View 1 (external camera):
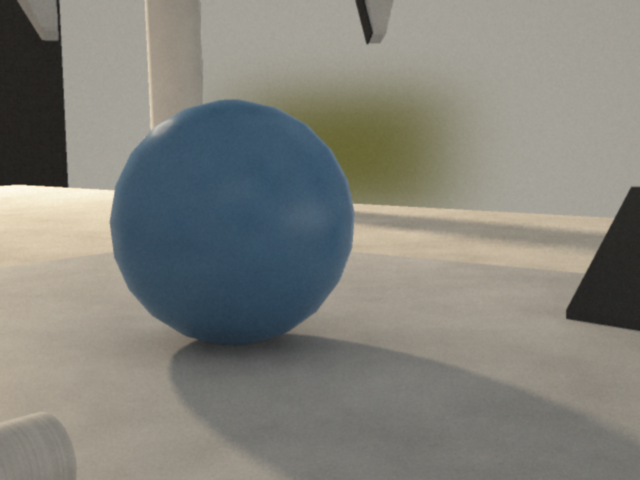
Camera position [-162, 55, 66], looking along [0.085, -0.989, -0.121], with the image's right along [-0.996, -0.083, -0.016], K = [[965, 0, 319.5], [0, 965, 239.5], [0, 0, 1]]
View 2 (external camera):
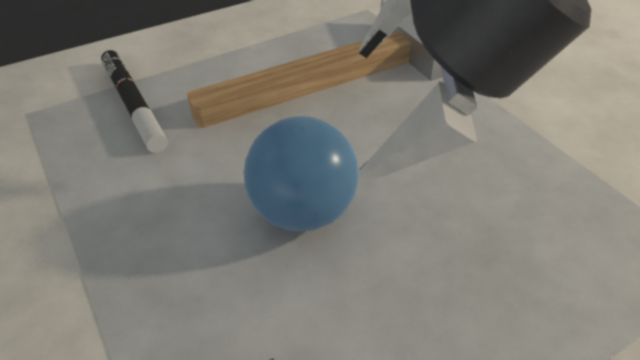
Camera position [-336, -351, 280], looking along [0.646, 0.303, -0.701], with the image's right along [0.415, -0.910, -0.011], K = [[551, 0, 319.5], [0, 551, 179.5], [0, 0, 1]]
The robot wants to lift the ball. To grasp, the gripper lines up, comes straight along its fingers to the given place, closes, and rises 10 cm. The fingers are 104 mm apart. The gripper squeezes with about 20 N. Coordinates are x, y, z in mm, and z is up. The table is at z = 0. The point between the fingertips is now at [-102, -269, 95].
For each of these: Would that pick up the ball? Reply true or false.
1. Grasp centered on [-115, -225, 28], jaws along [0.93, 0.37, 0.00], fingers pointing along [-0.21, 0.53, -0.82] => true
